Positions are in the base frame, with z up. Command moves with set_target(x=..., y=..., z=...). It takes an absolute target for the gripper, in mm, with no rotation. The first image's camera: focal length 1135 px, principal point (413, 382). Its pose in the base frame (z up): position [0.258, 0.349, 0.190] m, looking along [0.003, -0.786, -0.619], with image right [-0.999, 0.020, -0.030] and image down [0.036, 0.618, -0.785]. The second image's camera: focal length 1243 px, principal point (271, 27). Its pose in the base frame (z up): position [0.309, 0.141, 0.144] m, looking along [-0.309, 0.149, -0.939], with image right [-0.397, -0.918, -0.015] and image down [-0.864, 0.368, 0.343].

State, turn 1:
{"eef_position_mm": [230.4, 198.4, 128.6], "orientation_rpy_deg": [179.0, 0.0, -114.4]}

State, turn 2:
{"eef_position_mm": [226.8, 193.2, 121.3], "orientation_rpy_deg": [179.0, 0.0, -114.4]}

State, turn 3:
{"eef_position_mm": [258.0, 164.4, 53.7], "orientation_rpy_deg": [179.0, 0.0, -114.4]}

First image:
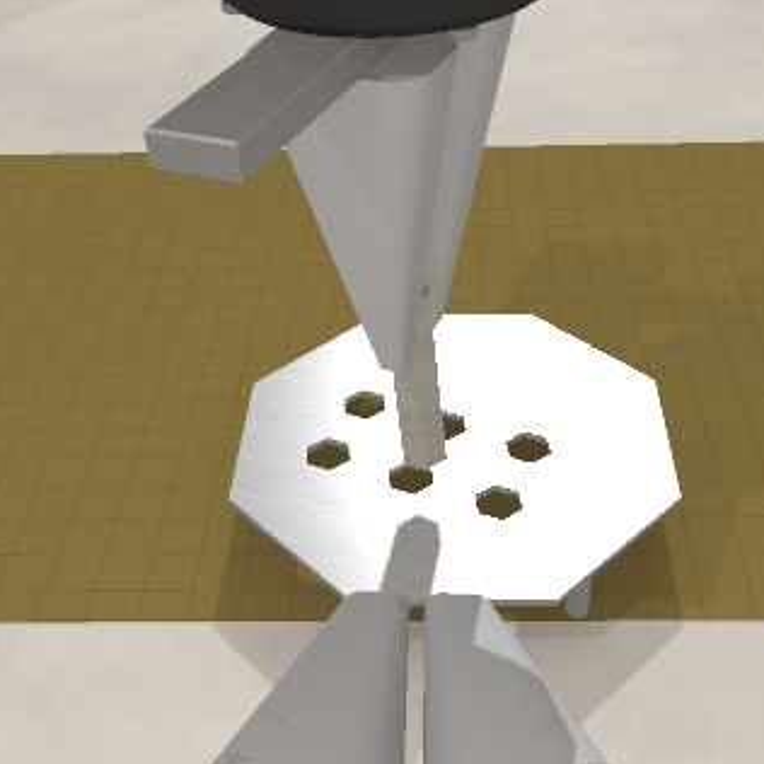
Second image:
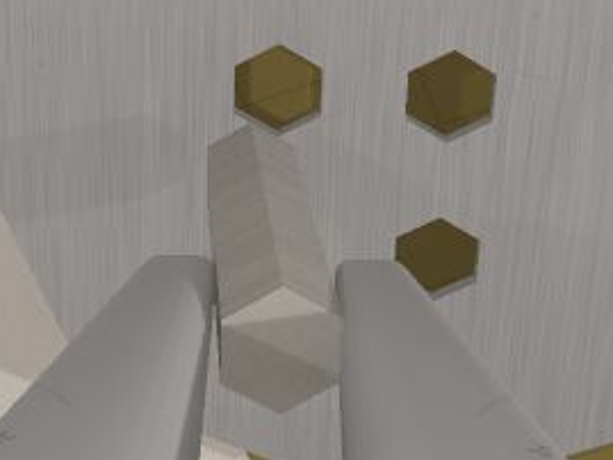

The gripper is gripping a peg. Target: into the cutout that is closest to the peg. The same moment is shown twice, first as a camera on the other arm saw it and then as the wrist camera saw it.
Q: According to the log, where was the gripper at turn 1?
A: [230.4, 198.4, 128.6]
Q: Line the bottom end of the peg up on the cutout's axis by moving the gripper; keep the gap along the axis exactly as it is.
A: set_target(x=261.1, y=160.0, z=53.7)
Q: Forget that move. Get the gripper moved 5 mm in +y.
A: set_target(x=258.0, y=169.4, z=53.7)
